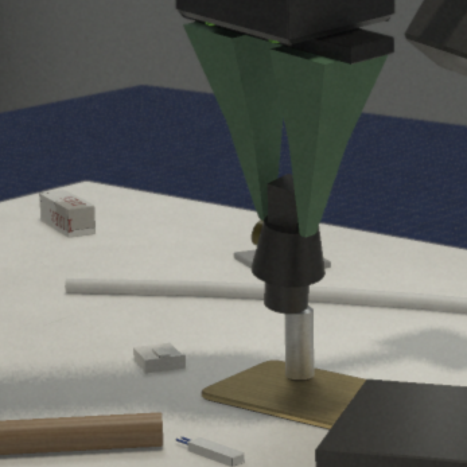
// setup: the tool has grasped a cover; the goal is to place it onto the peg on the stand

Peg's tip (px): x=298, y=307
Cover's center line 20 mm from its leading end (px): x=289, y=256
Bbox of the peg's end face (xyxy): [287, 303, 310, 310]
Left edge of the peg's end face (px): x=287, y=307
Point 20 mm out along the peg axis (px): x=298, y=256
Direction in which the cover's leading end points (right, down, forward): [-0.05, 0.88, 0.48]
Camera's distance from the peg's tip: 67.0 cm
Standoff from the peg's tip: 1.7 mm
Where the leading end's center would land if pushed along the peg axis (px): x=285, y=308
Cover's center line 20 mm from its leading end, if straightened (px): x=285, y=252
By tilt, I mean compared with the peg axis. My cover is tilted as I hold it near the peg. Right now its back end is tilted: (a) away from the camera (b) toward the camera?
b
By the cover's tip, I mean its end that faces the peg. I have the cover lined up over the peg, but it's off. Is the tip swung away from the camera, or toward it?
Away from the camera.
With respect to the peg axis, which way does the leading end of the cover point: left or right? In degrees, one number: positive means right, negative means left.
-4
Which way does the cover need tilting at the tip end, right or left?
Right
